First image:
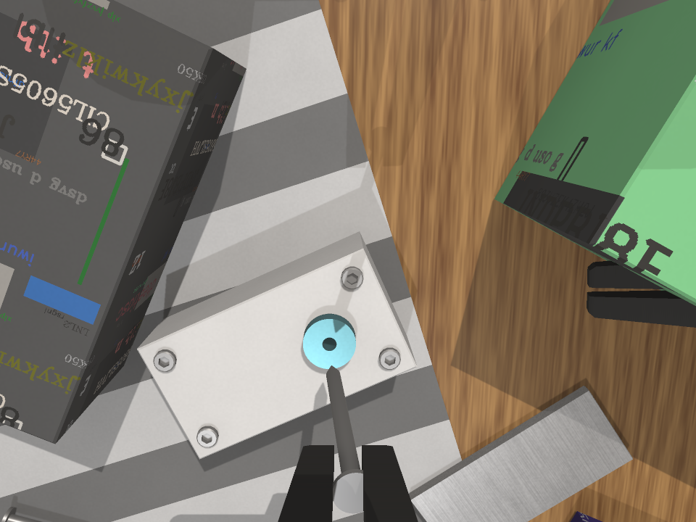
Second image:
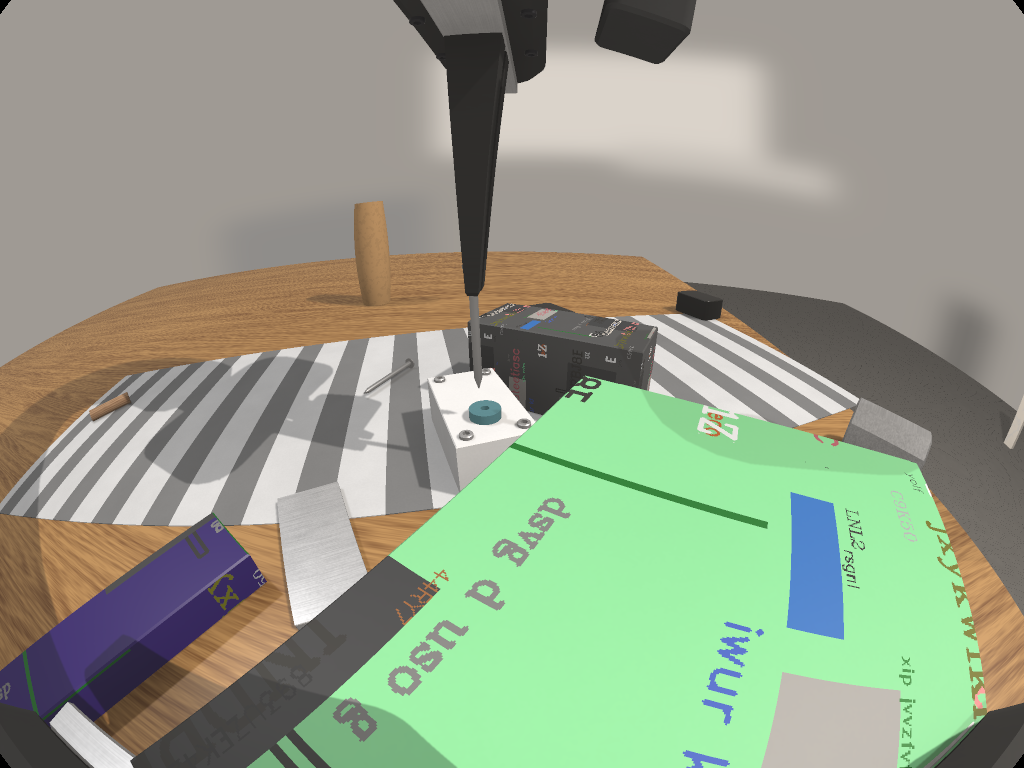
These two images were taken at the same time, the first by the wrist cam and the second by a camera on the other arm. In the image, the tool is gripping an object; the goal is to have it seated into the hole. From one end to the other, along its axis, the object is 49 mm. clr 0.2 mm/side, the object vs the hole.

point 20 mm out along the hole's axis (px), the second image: (483, 362)
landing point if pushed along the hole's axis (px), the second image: (479, 408)
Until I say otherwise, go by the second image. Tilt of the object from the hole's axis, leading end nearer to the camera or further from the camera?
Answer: further
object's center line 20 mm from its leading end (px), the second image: (476, 341)
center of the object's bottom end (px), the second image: (478, 388)
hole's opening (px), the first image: (329, 344)
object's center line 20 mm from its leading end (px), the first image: (338, 405)
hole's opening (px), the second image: (484, 407)
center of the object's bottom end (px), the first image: (331, 366)
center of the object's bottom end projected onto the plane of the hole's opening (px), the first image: (331, 351)
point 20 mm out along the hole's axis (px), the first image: (328, 377)
